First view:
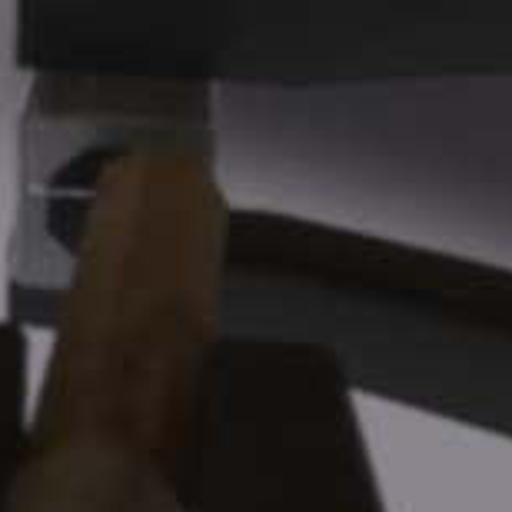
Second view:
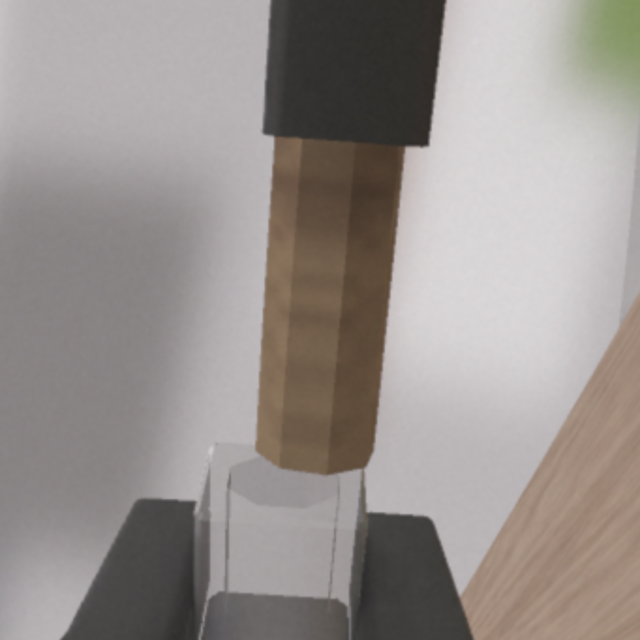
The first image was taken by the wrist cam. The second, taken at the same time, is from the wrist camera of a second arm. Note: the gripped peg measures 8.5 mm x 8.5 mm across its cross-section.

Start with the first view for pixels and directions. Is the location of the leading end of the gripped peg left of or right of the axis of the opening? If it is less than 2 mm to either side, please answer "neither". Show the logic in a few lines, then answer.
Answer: Tip at (159, 209), opening at (111, 208)
Gap along the axis ≈ 4.3 mm
Pushed straight in, it lands at (160, 181)
Its miss has a component of 46.4 px right
Scale that way ≈ 14.84 px/mm
Offset = 46.4 / 14.84 = 3.1 mm
Answer: right
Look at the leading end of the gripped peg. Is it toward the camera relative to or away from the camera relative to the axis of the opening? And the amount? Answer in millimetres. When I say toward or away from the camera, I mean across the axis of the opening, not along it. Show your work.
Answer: The first view: tip at (159, 209), opening at (111, 208)
The second view: tip at (315, 451), opening at (284, 480)
Let g be the gap along the axis, d the offset away from the first view's camera, and s the offset to the right in the first view
s ≈ 3.1 mm
In the first view it looks -0.3 mm out along the axis: 0.44 g + 0.9 d - 0.03 s = -0.3
In the second view it looks 2.3 mm out along the axis: 0.89 g + 0.01 d - 0.46 s = 2.3
Solving: g = 4.2 mm, d = -2.3 mm
Answer: 2.3 mm toward
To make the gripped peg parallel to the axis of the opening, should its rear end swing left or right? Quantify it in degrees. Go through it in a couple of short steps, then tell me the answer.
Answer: Tip at (159, 209)
30 mm back along its center line: (106, 462)
If it were straight, that would be at (143, 468)
The difference has a component of 37.7 px left
At about 19.77 px/mm, that's 37.7 / 19.77 = 1.9 mm
Its rear end leans asin(1.9 / 30) = 4° that way, so its tip points right
Answer: 4 deg right
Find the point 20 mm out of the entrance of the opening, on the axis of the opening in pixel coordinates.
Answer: (94, 358)
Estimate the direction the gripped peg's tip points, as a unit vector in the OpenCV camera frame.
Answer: [0.08, -0.59, 0.81]
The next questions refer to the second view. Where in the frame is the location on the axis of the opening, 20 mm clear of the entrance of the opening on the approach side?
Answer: (299, 239)
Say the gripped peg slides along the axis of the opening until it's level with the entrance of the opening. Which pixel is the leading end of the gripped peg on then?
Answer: (311, 500)
